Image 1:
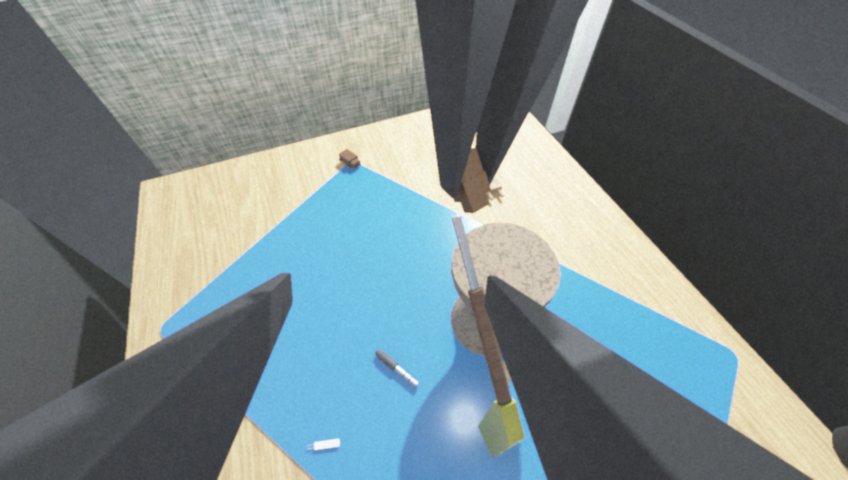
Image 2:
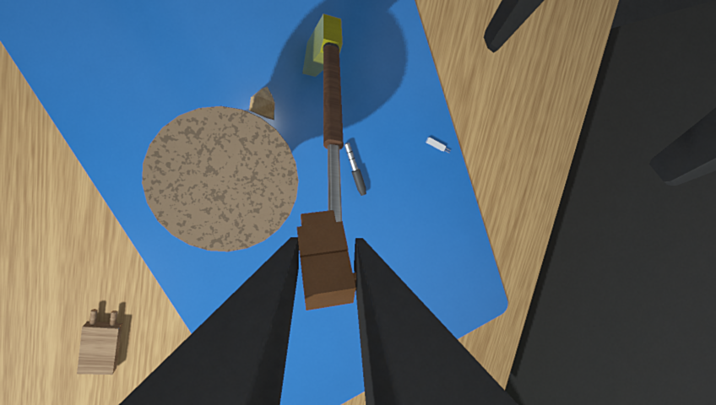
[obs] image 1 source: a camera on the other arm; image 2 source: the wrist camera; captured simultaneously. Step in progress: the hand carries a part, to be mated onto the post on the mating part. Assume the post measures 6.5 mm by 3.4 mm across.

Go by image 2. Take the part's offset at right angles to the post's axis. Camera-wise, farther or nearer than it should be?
Nearer

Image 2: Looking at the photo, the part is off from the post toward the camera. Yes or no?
Yes

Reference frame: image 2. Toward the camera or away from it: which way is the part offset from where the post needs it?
Toward

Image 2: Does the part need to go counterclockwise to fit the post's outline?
No

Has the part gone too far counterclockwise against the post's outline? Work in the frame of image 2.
Yes

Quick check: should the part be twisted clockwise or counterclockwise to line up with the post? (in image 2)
clockwise

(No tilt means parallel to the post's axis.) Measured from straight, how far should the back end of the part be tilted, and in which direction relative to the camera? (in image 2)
3°, away from the camera

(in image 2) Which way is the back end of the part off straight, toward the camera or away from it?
Toward the camera, by 3°.

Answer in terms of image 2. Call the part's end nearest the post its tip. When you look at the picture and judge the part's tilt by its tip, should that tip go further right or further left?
The tip should go further right.

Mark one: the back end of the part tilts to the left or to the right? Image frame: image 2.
right

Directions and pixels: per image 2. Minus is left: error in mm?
-7.6 mm
